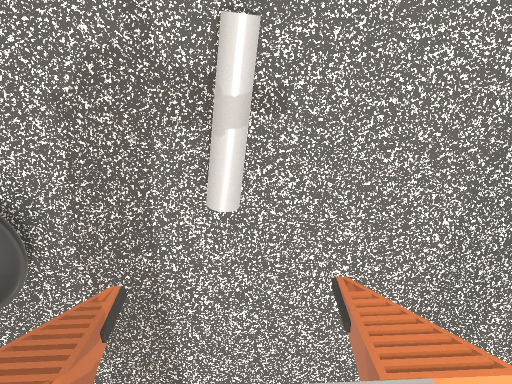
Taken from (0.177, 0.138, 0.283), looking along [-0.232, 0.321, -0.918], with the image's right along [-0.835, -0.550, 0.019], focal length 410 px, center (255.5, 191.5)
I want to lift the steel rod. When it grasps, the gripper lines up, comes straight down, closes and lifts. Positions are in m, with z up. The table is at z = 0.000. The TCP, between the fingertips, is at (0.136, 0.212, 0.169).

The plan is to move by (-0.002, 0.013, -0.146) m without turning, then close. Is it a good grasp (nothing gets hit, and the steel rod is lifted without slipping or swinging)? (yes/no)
no
